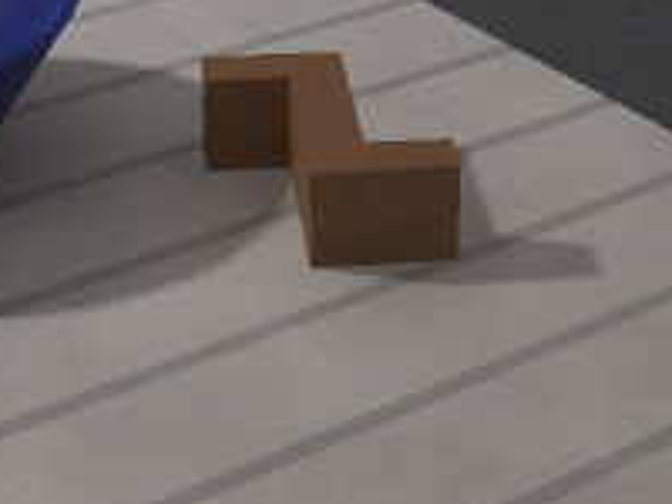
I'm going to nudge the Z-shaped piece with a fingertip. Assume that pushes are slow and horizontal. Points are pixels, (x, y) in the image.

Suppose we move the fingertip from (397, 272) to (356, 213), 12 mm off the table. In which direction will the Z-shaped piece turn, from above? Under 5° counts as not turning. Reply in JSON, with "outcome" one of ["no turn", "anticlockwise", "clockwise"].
{"outcome": "no turn"}
